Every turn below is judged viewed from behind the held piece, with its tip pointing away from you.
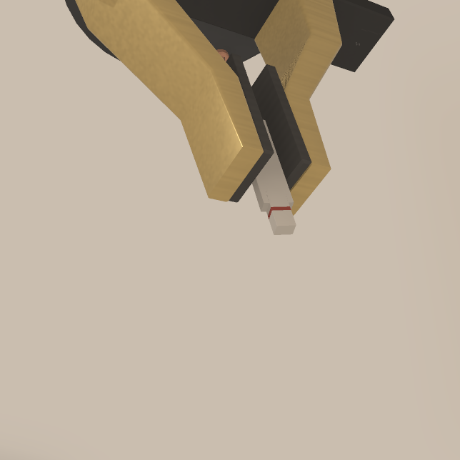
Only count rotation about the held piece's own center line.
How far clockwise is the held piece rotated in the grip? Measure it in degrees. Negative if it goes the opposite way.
17.6
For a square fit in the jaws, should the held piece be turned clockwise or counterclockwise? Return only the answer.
counterclockwise
